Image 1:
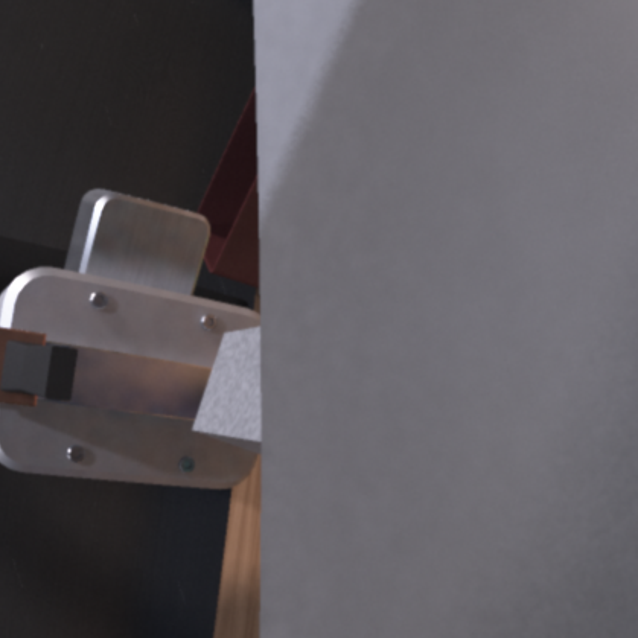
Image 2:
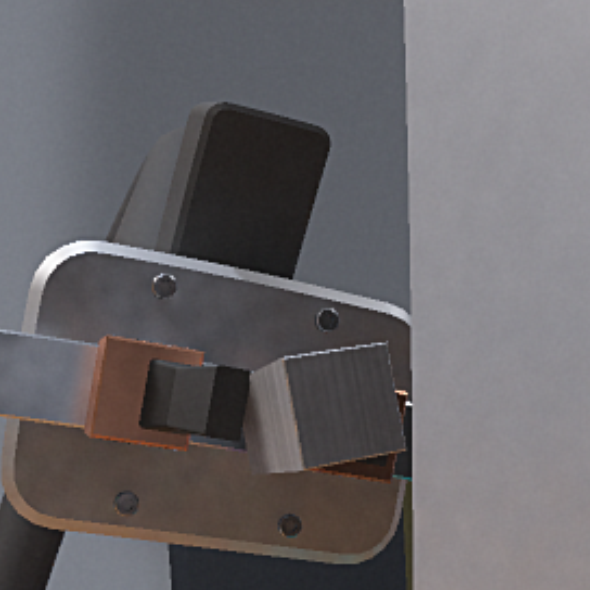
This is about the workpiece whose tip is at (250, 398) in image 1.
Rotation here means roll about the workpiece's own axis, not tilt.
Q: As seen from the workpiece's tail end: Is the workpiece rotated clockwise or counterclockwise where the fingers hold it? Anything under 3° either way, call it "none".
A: clockwise
